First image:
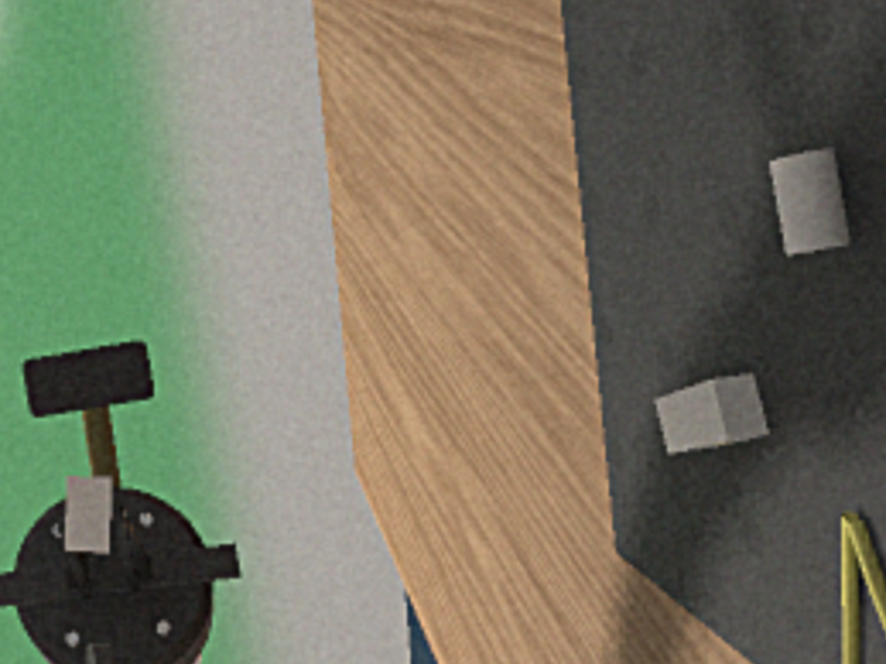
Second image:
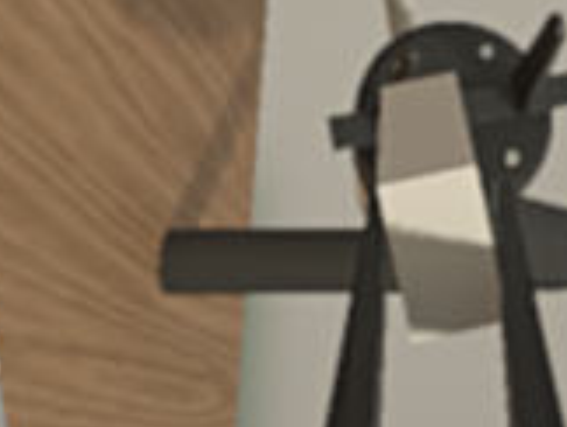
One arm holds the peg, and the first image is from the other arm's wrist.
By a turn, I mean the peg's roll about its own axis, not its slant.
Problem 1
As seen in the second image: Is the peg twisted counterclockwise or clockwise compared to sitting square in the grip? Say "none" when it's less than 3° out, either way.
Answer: counterclockwise

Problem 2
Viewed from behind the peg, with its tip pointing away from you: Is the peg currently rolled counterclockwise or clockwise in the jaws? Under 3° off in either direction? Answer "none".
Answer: counterclockwise

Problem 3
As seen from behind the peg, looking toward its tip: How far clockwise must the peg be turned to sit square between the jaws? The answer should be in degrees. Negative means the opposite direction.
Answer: 11

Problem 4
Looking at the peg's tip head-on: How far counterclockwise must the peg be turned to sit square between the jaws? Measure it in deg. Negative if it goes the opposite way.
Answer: 11
